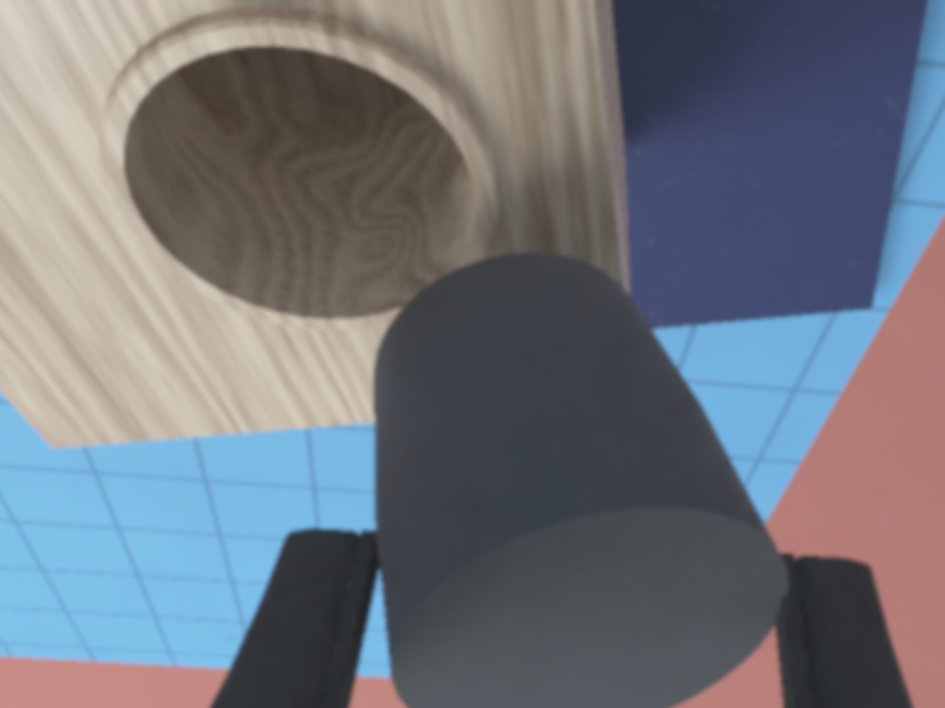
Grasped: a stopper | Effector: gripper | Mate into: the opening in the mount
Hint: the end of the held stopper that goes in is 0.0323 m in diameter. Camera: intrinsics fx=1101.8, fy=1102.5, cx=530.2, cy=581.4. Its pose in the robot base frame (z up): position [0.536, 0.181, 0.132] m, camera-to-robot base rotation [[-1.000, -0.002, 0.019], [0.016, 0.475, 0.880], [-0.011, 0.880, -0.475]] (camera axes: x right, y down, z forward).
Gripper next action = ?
Tilt the stopper's rear end 12° left and 9° away from the camera, pivoting on its leading end. Move the stopper 21 mm left and 10 mm towards the camera. Then push it straight in.
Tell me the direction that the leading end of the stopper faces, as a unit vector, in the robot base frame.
[0.23, 0.12, -0.97]
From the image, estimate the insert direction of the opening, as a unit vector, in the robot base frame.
[0.00, 0.00, -1.00]
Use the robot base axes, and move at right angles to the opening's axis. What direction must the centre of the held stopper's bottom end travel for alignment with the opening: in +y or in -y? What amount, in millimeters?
-y, 13 mm
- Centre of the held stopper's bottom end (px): [510, 366]
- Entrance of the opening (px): [304, 201]
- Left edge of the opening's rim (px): [125, 178]
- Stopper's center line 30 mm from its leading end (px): [581, 603]
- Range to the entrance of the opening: 11.3 cm
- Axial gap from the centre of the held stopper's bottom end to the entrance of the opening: 9 mm
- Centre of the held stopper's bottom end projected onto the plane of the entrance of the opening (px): [512, 299]
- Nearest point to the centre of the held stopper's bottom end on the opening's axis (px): [293, 272]
